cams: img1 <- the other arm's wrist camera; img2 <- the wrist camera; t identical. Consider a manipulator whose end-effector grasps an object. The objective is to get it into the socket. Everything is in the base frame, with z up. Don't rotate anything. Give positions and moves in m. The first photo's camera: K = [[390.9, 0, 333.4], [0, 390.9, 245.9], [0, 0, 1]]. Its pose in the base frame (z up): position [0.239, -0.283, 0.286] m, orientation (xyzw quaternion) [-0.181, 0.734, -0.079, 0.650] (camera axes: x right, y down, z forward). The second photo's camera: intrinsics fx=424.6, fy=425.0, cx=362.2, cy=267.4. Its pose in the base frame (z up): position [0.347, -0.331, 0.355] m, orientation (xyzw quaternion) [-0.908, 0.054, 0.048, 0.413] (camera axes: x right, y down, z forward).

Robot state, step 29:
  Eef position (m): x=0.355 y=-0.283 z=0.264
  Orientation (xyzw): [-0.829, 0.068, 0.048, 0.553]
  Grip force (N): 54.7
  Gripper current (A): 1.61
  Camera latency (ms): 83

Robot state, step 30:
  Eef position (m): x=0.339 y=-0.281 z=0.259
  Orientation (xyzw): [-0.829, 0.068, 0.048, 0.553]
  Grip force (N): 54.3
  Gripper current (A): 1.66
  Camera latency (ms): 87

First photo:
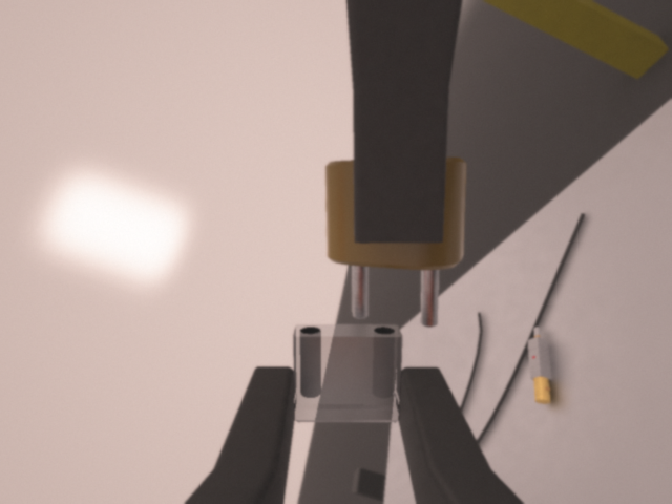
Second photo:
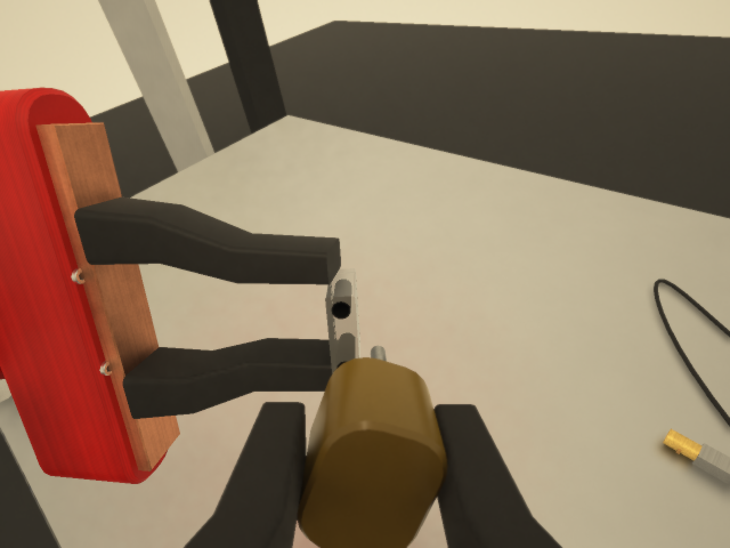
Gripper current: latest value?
1.66 A
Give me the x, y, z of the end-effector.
x=0.339 y=-0.281 z=0.259
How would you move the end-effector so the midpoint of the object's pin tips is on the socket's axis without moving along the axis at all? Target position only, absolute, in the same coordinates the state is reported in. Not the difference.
x=0.334 y=-0.276 z=0.271
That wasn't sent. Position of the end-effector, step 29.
x=0.355 y=-0.283 z=0.264
